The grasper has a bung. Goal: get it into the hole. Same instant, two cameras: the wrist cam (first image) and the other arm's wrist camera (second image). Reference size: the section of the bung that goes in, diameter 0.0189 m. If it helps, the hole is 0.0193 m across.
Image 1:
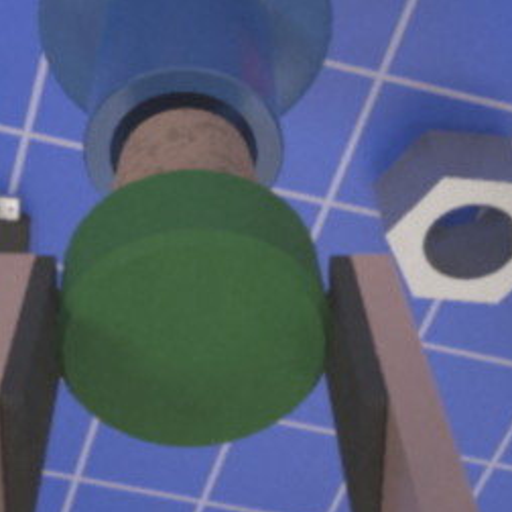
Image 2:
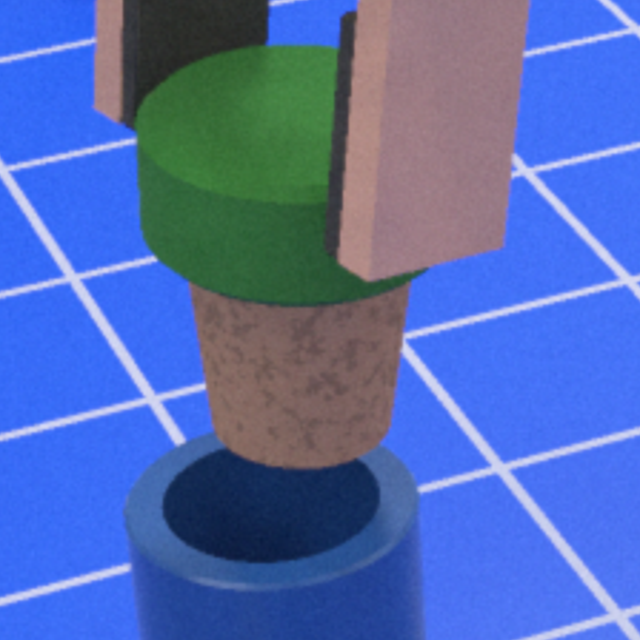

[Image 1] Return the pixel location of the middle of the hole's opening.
(183, 154)
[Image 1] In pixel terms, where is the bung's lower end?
(185, 165)
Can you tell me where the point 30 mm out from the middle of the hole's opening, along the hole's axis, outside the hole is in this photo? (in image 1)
(180, 334)
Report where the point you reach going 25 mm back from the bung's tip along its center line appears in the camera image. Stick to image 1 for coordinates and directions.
(192, 315)
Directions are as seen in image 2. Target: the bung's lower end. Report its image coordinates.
(301, 417)
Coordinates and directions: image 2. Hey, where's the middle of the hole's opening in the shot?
(271, 499)
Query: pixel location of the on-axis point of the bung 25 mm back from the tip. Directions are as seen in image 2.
(298, 163)
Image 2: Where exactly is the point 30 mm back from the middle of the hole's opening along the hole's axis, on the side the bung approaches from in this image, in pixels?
(244, 199)
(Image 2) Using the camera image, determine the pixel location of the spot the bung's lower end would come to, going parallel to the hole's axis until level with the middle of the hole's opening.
(307, 484)
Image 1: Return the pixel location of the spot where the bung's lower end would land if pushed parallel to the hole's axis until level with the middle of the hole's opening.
(185, 130)
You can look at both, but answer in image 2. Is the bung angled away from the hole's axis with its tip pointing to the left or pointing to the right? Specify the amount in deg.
Left, 3 degrees
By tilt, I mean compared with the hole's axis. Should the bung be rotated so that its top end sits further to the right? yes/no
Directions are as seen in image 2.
no
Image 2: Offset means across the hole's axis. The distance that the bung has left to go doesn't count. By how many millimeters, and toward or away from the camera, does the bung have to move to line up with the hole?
1.8 mm toward the camera.
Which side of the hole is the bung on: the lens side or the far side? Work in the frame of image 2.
the far side
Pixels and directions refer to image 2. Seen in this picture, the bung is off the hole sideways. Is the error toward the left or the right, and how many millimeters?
Toward the right, 3.2 mm
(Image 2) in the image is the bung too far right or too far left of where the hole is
too far right
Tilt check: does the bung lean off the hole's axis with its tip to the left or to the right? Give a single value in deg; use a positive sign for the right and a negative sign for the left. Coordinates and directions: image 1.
-2
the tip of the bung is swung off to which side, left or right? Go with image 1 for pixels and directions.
left
